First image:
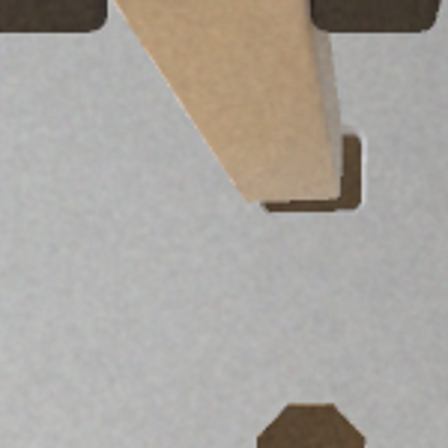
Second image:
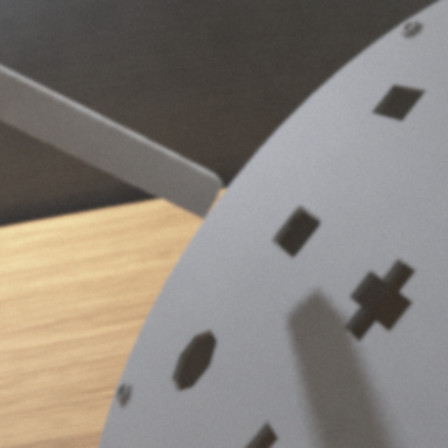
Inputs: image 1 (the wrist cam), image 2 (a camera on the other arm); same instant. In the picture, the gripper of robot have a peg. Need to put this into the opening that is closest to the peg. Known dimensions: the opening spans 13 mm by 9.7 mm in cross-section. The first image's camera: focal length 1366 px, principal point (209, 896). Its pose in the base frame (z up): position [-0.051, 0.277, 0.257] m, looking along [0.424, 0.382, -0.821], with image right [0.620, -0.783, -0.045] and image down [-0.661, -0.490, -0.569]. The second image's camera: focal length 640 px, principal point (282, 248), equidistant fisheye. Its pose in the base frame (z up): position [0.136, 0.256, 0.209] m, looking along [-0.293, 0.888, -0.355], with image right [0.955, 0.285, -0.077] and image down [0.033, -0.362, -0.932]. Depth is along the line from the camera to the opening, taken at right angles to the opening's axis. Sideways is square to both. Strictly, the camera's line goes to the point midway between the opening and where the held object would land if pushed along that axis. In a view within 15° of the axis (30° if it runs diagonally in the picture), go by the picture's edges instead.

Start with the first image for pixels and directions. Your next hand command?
Tilt the peg's tail end 3 degrees right and 10 degrees farther from the camera, pivoting on its tip. Shift the peg 2.7 mm right and 5.4 mm farther from the camera. Then guide it straight in.
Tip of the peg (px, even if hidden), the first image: (291, 161)
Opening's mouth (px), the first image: (312, 171)
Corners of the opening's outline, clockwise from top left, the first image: (263, 133), (362, 130), (361, 209), (263, 211)
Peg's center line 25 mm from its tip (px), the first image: (276, 120)
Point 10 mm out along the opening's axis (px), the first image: (314, 142)
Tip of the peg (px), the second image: (209, 196)
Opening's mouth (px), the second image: (295, 231)
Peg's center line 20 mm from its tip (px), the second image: (125, 153)
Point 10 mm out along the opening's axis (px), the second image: (262, 205)
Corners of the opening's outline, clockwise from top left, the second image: (298, 206), (320, 222), (292, 258), (272, 239)
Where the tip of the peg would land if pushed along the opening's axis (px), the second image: (276, 246)
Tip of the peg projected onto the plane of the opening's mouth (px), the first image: (291, 214)
